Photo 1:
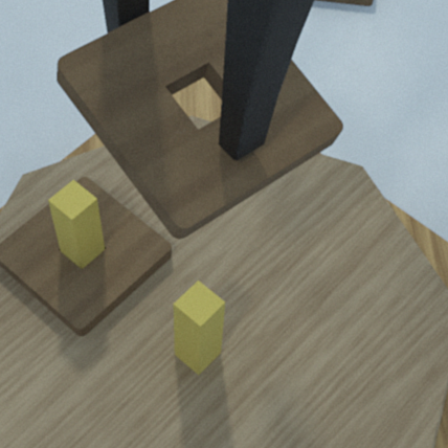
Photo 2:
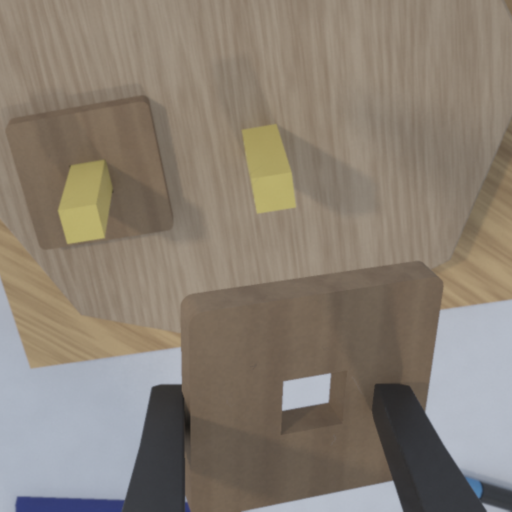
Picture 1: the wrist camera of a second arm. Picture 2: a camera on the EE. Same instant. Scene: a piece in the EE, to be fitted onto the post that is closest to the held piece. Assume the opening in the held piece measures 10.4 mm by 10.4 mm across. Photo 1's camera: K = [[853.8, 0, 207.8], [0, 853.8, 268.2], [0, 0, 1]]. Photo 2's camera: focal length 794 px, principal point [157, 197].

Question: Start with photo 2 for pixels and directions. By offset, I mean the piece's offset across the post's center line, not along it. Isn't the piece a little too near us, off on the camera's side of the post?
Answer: Yes
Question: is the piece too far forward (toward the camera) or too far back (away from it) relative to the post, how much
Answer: too far forward, 2.2 mm
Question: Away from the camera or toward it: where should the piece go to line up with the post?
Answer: Away from it
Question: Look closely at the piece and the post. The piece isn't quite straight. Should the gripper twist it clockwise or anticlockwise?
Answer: anticlockwise
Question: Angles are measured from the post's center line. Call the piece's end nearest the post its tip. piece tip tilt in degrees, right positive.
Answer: -14
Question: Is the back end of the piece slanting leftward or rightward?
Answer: It slants rightward.
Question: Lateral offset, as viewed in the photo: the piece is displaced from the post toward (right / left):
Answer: Left
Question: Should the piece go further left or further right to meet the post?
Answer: right
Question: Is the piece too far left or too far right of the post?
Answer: left
